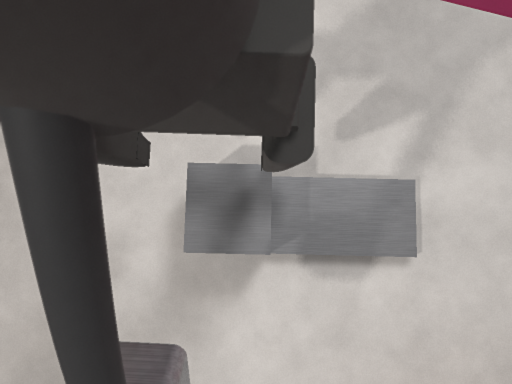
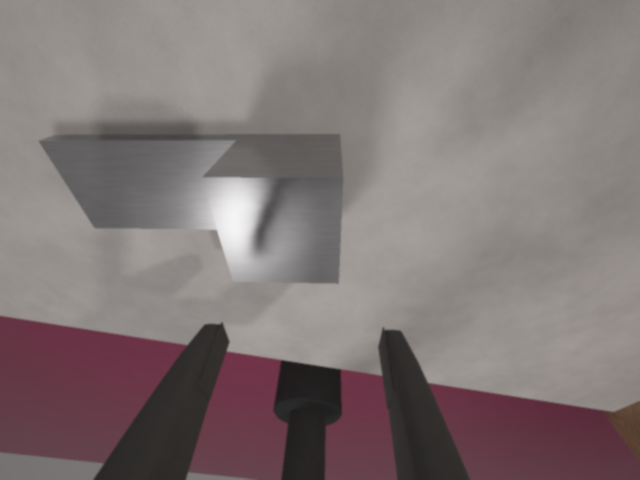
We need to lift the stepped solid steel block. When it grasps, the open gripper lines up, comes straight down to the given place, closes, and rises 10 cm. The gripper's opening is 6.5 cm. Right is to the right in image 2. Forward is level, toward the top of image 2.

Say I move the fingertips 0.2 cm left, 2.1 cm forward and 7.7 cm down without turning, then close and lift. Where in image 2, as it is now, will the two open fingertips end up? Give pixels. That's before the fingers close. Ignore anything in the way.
[256, 199] and [363, 201]

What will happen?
A finger hits the stepped solid steel block on the way in.

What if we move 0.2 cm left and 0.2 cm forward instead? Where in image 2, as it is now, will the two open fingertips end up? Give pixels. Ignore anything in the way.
[220, 329] and [375, 334]

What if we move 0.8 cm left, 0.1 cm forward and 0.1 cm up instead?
[206, 332] and [360, 337]

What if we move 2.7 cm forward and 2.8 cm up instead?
[174, 364] and [408, 373]

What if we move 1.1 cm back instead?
[231, 345] and [376, 351]

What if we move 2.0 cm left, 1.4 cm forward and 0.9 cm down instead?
[180, 290] and [334, 295]

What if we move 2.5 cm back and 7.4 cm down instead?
[267, 259] and [360, 261]

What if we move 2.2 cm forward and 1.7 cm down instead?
[228, 267] and [381, 271]
